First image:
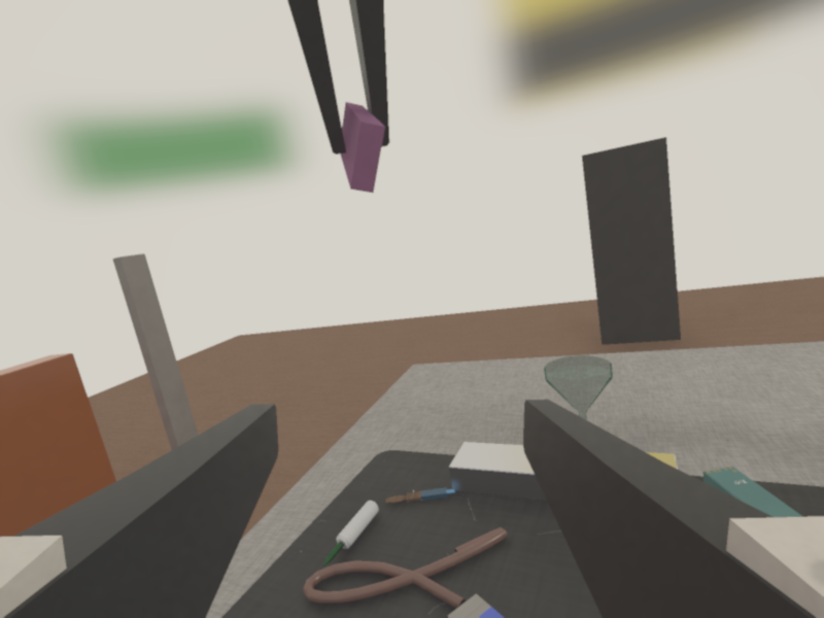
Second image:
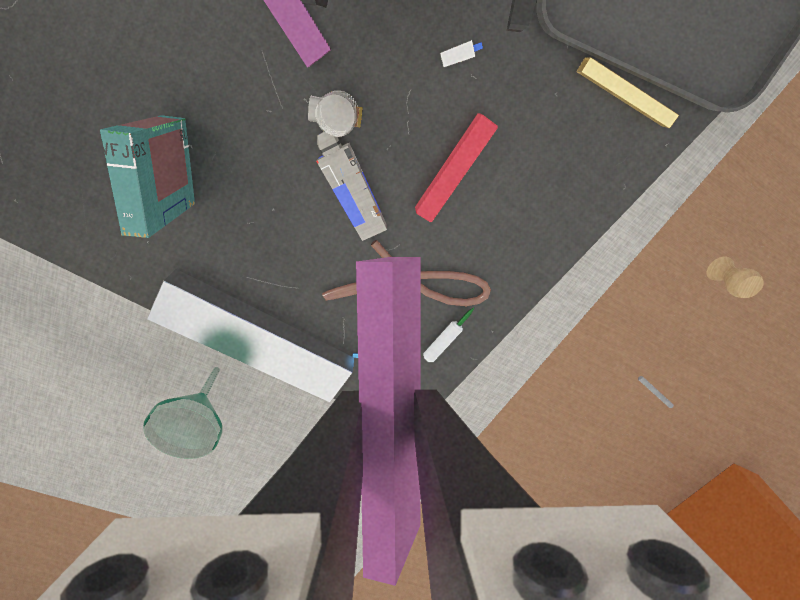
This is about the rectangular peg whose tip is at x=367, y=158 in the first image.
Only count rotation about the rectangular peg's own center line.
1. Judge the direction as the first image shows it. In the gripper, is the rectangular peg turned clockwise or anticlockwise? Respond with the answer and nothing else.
clockwise
